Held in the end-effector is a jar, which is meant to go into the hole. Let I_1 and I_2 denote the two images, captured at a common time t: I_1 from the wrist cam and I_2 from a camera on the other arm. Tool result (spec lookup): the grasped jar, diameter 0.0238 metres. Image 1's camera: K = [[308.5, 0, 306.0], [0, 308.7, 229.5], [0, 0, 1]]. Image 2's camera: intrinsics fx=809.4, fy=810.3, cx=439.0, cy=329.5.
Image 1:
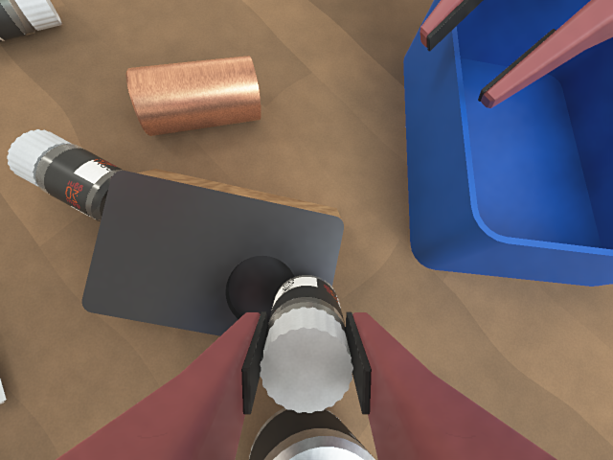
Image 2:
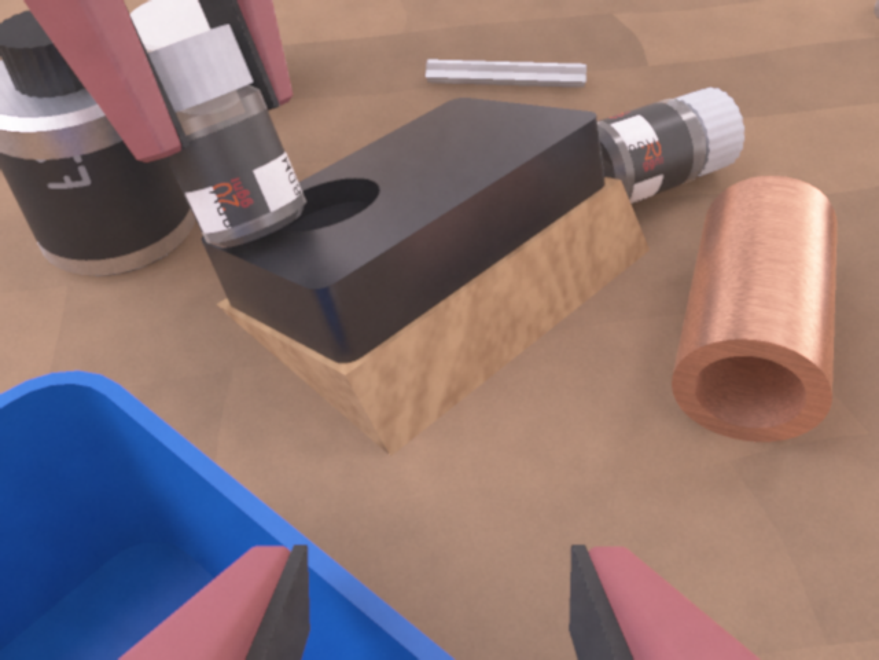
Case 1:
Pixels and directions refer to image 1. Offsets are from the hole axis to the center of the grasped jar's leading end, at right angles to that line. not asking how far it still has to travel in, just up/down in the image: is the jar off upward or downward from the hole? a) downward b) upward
a
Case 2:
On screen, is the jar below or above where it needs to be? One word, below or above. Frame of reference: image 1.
below
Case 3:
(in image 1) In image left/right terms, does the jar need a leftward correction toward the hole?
Yes
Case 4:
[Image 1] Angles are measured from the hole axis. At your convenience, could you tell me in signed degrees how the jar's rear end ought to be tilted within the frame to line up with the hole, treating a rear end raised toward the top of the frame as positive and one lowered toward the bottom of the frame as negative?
+11°
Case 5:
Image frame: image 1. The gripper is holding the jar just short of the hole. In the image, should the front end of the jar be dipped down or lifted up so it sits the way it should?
down
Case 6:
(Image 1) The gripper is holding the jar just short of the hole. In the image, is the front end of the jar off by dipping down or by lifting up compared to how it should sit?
up
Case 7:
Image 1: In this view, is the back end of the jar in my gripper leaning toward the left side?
Yes
